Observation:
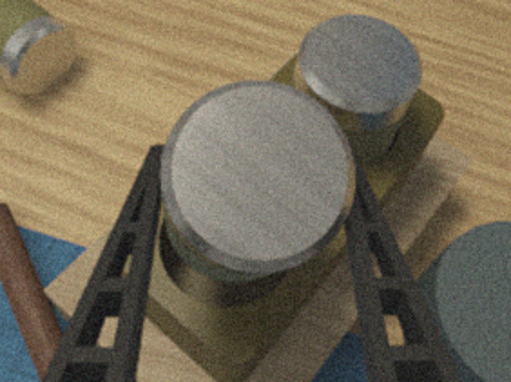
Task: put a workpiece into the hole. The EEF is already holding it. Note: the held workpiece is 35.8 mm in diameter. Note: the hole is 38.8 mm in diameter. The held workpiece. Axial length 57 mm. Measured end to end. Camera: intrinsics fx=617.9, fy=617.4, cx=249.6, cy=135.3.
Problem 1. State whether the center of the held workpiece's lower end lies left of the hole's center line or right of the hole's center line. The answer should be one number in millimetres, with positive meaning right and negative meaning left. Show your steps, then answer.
Lower end at (232, 214), hole at (226, 239)
Gap along the axis ≈ 13.7 mm
Pushed straight in, it lands at (230, 233)
Its miss has a component of 2.9 px right
Scale that way ≈ 3.49 px/mm
Offset = 2.9 / 3.49 = 0.8 mm
Answer: 0.8

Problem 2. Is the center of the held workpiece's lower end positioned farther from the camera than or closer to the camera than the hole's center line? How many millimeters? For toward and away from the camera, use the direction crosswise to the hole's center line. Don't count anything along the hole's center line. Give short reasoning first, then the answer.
Lower end at (232, 214), hole at (226, 239)
Gap along the axis ≈ 13.7 mm
Pushed straight in, it lands at (230, 233)
Its miss has a component of 6.2 px farther from the camera
Scale that way ≈ 3.28 px/mm
Offset = 6.2 / 3.28 = 1.9 mm
Answer: 1.9 mm farther

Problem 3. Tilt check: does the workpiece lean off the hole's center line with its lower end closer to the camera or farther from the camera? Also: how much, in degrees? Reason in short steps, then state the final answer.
If it were straight, the workpiece would be seen about 24° from end-on
It's seen about 9° from end-on
Its top leans 24 - 9 = 15° closer to the camera, so its lower end points farther from the camera
Answer: 15 deg farther

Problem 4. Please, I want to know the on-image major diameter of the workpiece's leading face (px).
118

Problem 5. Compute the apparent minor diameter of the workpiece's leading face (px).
117

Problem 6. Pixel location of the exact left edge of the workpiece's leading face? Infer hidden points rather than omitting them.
(173, 207)

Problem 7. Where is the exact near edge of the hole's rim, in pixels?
(219, 307)

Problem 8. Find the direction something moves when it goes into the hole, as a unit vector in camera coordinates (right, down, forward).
[-0.07, 0.52, 0.85]

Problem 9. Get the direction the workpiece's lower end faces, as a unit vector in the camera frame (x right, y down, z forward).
[-0.12, 0.26, 0.96]

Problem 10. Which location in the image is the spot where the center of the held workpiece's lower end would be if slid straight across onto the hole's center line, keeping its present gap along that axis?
(228, 220)
